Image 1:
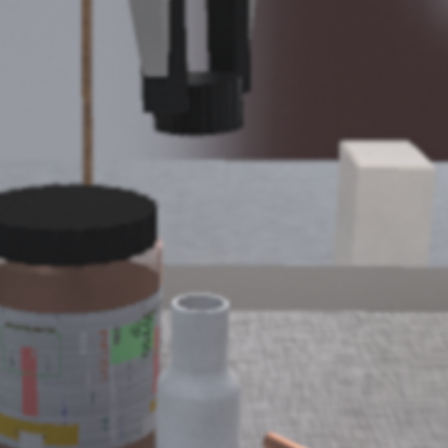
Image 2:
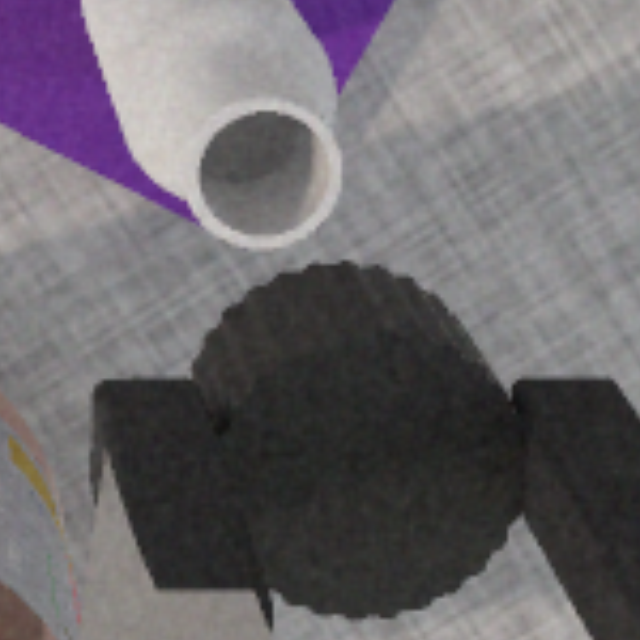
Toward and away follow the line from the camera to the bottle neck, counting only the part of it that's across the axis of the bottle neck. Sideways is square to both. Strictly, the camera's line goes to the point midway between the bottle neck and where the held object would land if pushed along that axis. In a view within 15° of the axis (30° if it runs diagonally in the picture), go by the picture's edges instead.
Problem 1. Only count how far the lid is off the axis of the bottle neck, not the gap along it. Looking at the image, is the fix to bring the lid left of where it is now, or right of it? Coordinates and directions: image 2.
The fix is to bring it right.

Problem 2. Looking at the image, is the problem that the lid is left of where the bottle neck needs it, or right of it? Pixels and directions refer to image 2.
It's left of it.

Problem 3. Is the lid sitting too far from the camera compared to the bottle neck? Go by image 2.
Yes

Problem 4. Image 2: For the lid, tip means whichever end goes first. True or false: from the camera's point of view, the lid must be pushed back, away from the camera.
False

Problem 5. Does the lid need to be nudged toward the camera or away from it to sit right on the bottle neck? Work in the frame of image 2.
Toward it
